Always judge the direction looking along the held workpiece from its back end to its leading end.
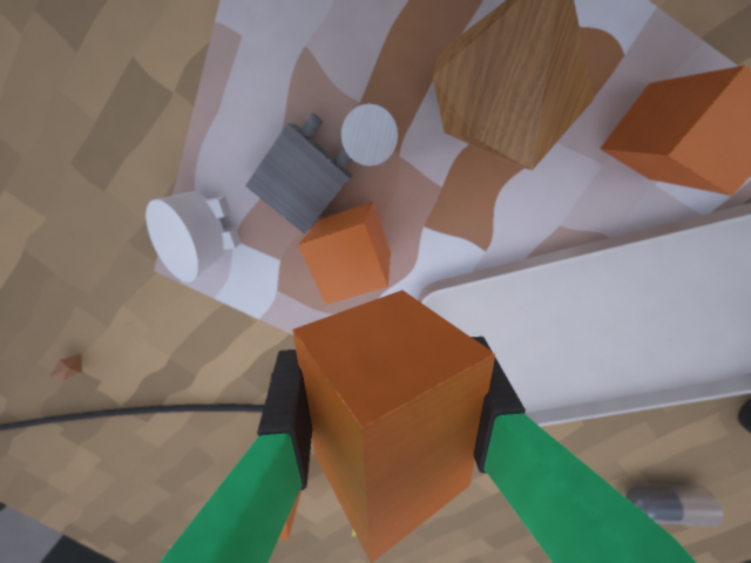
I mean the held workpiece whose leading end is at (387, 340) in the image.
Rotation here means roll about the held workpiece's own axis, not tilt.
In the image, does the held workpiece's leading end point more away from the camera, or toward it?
Toward
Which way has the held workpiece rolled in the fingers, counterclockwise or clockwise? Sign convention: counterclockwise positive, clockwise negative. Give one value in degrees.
-28.2
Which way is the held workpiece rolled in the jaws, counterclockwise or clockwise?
Clockwise
